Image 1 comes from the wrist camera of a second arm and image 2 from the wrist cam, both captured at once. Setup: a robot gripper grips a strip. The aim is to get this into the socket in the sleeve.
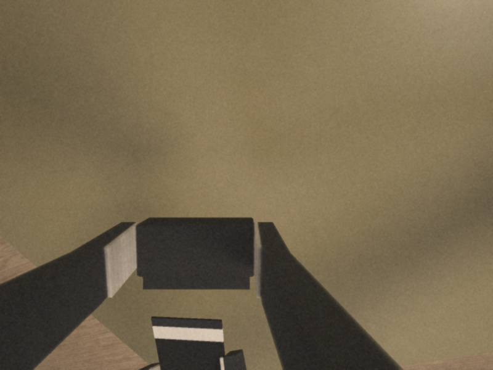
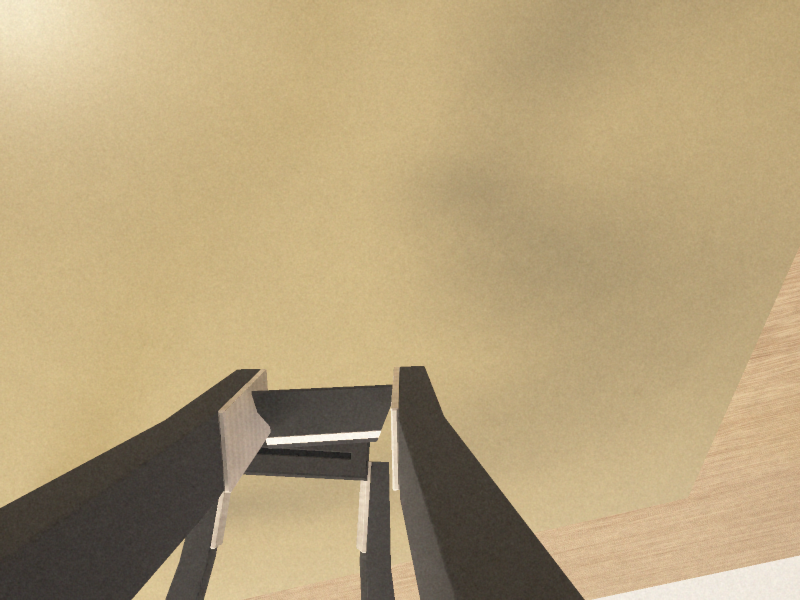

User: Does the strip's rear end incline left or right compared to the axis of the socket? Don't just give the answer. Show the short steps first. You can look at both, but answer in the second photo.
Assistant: Leading end at (323, 443)
30 mm back along its center line: (325, 405)
If it were straight, that would be at (330, 440)
The difference has a component of 5.5 px left
At about 4.83 px/mm, that's 5.5 / 4.83 = 1.1 mm
Its rear end leans asin(1.1 / 30) = 2° that way, so its leading end points right
So: Left

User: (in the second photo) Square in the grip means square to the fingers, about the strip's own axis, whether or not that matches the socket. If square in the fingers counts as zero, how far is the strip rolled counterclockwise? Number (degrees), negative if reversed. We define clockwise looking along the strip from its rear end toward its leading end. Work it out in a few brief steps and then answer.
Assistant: Across its leading end, its midline runs from (269, 447) to (375, 440)
Square in the fingers, that would run from (270, 441) to (375, 445)
So it's rolled about 6° counterclockwise
So: 6

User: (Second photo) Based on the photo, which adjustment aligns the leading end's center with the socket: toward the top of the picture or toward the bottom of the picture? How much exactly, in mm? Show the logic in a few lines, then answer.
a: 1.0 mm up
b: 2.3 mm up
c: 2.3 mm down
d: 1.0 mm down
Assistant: Leading end at (323, 443), socket at (301, 452)
Gap along the axis ≈ 15.2 mm
Pushed straight in, it lands at (321, 444)
Its miss has a component of 8.4 px toward the top of the picture
Scale that way ≈ 3.6 px/mm
Offset = 8.4 / 3.6 = 2.3 mm
So: c

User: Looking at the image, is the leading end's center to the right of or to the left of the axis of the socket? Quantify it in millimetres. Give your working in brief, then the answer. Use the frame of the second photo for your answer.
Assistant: Leading end at (323, 443), socket at (301, 452)
Gap along the axis ≈ 15.2 mm
Pushed straight in, it lands at (321, 444)
Its miss has a component of 19.9 px right
Scale that way ≈ 3.48 px/mm
Offset = 19.9 / 3.48 = 5.7 mm
So: 5.7 mm right

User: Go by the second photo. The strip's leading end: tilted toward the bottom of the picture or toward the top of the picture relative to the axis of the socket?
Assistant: Down

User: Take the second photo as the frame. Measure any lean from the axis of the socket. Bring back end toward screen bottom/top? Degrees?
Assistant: Toward screen bottom, 14°

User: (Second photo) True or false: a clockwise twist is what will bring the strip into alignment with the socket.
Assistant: True

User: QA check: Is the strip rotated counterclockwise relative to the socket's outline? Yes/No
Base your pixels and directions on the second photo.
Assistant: Yes
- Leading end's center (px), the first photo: (185, 318)
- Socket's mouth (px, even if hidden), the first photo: (198, 283)
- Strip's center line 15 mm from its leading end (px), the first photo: (190, 348)
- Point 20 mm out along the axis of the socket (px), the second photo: (301, 452)
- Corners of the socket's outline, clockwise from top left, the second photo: (250, 446), (351, 452), (350, 458), (249, 452)
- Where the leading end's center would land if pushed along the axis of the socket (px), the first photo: (185, 280)
